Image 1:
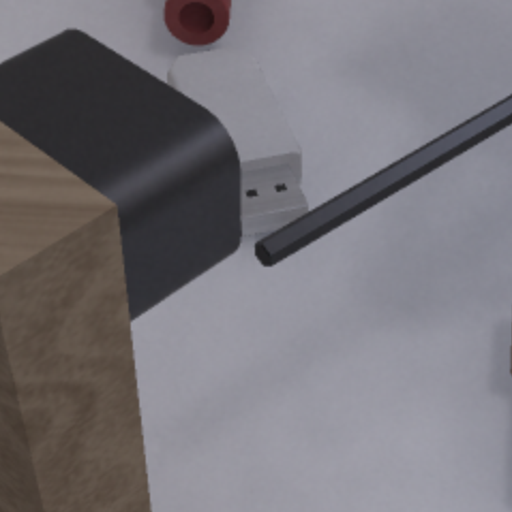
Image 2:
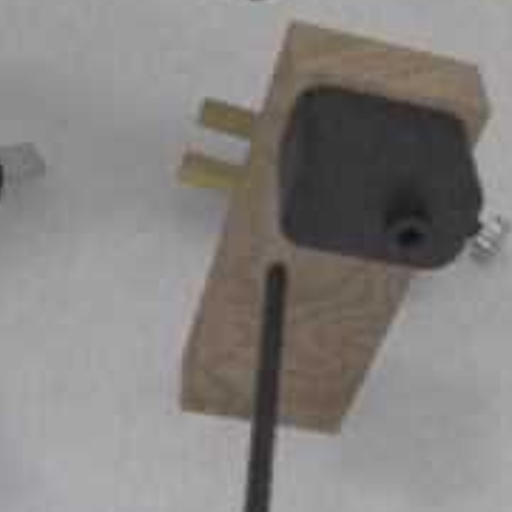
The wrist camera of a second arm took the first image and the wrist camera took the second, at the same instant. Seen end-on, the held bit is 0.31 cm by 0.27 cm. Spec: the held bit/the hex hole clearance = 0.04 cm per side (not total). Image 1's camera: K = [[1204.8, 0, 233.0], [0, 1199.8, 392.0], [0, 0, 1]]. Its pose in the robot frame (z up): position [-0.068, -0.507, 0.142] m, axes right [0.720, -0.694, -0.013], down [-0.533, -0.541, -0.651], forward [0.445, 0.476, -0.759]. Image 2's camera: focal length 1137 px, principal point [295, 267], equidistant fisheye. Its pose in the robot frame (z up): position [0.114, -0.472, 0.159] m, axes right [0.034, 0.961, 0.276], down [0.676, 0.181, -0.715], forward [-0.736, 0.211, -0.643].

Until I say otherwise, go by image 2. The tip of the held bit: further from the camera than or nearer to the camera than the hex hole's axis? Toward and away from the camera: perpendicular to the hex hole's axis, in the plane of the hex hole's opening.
further
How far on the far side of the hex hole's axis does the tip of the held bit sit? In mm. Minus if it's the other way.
3
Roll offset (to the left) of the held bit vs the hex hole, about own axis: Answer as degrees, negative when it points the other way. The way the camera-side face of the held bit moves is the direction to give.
-5
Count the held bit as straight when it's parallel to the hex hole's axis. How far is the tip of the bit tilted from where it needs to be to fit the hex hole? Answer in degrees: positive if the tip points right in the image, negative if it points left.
+4°
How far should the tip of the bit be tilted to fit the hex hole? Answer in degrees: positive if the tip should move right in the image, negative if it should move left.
-4°
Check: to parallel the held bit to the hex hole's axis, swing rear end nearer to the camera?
no
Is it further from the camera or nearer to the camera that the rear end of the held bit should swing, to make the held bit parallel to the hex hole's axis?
further
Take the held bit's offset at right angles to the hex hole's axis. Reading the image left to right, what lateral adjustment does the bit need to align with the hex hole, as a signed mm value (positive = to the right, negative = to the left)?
+19 mm
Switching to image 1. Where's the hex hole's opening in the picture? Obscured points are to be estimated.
[151, 113]
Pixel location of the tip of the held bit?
[261, 255]
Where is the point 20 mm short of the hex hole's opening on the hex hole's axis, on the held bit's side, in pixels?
[285, 37]
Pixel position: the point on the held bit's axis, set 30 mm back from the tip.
[463, 137]
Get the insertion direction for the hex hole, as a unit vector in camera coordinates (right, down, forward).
[-0.72, 0.53, -0.44]
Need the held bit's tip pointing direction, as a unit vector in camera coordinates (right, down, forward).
[-0.78, 0.50, -0.39]
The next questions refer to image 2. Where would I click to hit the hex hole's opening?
[409, 237]
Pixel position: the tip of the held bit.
[277, 268]
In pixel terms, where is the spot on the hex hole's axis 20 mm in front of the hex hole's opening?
[426, 343]
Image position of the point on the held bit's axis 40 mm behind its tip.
[257, 495]
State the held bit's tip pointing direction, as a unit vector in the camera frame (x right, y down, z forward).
[0.04, -0.64, 0.76]
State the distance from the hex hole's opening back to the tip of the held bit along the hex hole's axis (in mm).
0 mm
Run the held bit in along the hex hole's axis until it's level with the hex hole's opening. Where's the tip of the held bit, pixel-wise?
[277, 267]
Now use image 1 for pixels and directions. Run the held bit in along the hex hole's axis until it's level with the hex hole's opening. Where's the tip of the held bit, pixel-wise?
[260, 256]
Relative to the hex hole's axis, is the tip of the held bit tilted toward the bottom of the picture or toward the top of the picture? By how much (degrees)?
up, 3 degrees
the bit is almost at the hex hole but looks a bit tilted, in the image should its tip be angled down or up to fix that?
its tip should be angled down.
